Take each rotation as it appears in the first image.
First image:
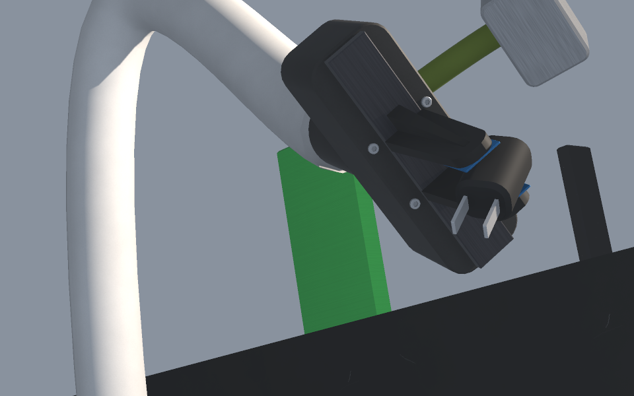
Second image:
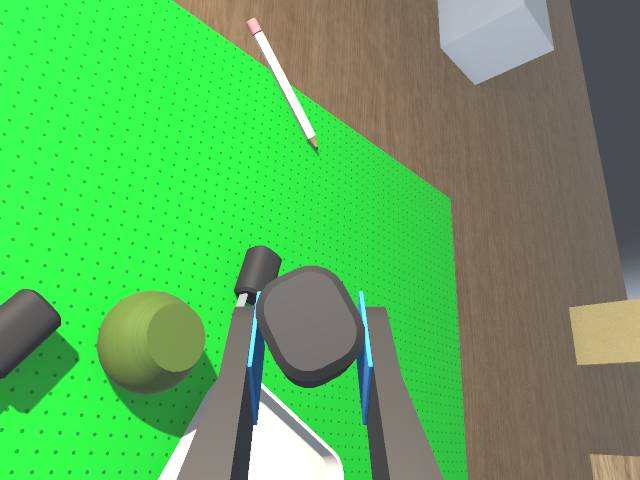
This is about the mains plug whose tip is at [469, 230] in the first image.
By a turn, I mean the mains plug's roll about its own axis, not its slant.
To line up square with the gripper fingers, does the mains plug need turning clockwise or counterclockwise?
Counterclockwise
